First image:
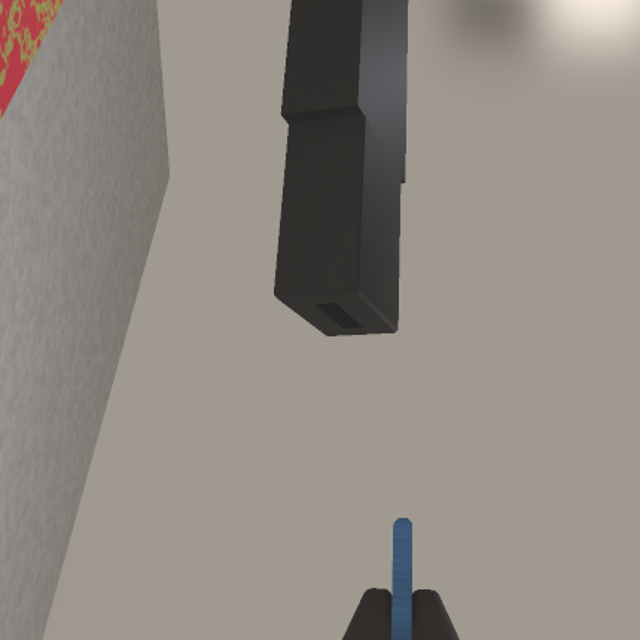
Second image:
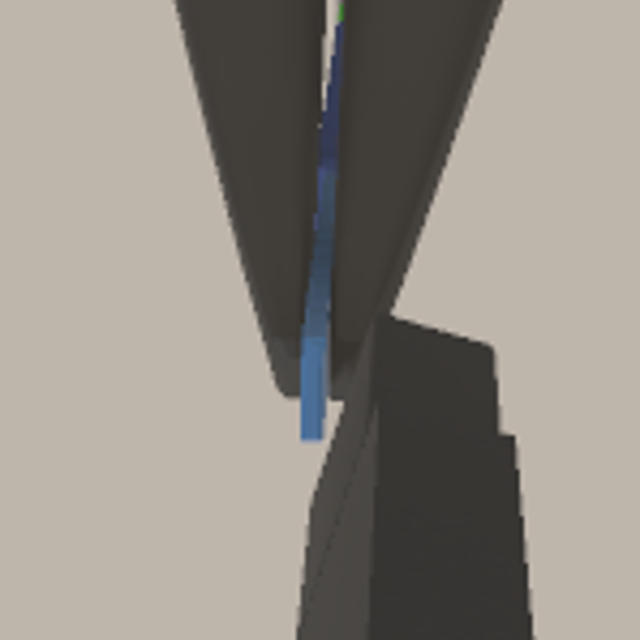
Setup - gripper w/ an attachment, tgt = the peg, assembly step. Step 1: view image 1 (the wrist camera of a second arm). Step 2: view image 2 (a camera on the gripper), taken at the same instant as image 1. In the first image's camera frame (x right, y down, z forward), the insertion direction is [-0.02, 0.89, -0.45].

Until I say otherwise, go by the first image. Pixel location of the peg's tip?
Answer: (402, 520)
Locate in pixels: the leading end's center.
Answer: (339, 316)
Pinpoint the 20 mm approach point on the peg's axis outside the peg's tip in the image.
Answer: (405, 311)
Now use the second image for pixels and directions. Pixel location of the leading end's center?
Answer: (401, 428)
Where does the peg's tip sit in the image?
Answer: (312, 391)
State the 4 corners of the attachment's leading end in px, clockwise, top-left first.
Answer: (374, 309), (497, 345), (428, 544), (308, 509)
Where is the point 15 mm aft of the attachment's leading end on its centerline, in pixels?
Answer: (399, 532)
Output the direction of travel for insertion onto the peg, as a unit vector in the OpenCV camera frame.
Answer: [-0.01, -0.26, 0.96]
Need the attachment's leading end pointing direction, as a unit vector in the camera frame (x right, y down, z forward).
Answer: [-0.01, -0.26, 0.96]
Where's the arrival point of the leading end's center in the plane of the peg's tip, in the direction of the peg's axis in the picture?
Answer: (404, 327)
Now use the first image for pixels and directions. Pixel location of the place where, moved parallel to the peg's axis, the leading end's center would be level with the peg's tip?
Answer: (329, 515)
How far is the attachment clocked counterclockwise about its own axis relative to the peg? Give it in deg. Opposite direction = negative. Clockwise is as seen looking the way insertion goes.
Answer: -16
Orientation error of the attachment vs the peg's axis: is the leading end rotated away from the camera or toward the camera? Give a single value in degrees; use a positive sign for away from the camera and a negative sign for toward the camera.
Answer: 0
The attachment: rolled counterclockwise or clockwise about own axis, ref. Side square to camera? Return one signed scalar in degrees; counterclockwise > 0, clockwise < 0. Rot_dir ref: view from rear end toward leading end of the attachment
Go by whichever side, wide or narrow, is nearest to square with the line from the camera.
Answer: -20
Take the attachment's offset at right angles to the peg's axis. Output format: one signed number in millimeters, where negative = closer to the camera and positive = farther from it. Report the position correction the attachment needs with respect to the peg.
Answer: 5.0
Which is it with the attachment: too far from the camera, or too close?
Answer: Too close to the camera, 5.0 mm.
